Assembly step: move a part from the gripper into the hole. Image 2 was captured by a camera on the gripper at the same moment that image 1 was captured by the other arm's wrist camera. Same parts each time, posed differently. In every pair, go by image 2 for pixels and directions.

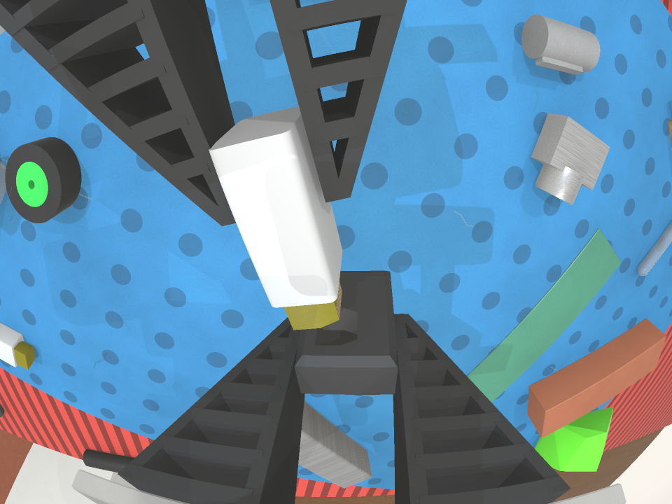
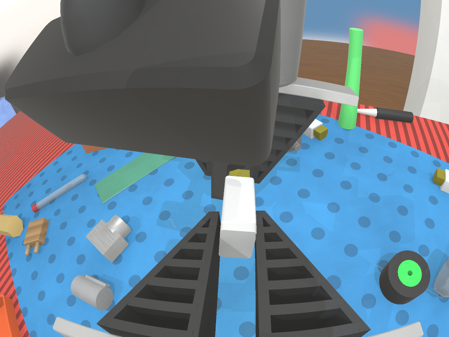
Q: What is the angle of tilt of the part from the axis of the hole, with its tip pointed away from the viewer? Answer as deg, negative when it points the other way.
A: 1.9
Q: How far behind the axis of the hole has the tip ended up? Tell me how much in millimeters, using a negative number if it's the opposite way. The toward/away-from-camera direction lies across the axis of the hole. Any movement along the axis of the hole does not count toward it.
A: -5.5
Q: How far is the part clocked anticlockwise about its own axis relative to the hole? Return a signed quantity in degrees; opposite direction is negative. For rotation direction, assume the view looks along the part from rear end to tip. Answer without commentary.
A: -1.2

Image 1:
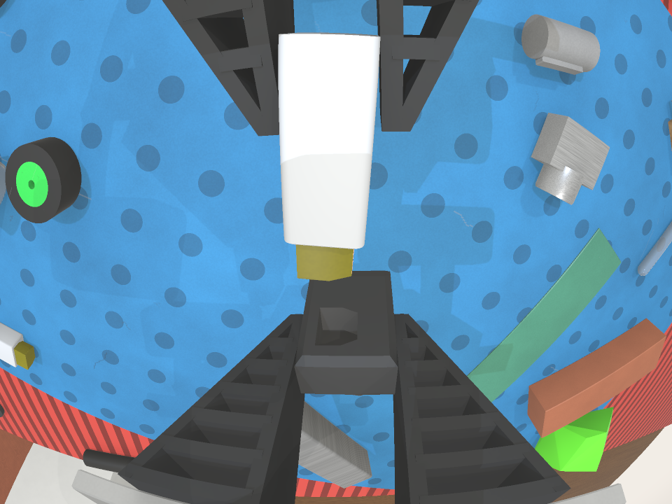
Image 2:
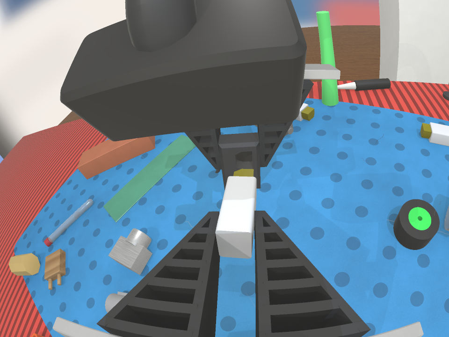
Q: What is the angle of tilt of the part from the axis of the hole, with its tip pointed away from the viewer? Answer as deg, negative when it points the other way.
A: -0.3
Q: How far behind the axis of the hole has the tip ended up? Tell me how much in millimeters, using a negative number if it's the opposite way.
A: -5.6
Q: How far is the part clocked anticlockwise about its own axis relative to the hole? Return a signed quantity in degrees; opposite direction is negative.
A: -1.7

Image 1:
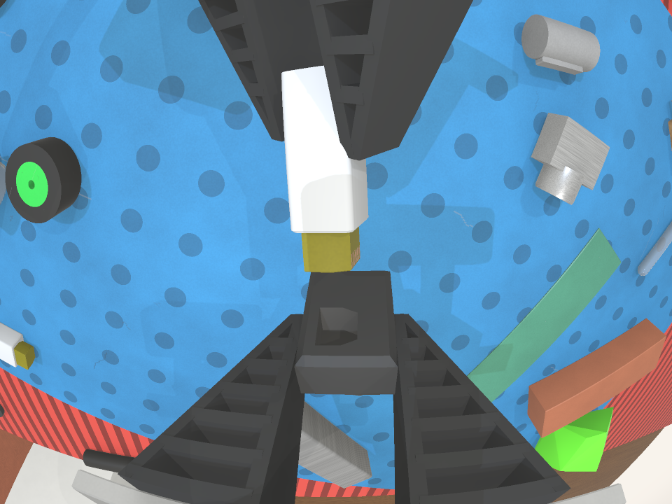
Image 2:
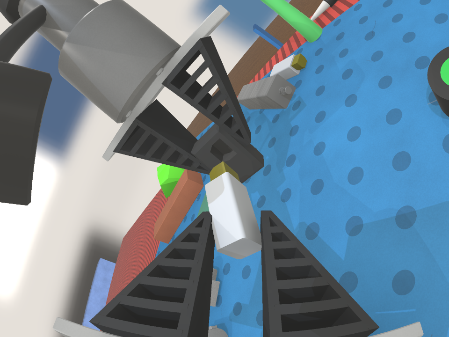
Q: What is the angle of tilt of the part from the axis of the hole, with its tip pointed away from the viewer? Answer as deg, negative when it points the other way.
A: -10.6
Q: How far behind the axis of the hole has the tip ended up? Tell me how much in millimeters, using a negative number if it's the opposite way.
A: 2.0
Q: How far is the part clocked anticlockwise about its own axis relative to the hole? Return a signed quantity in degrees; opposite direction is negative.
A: -11.0
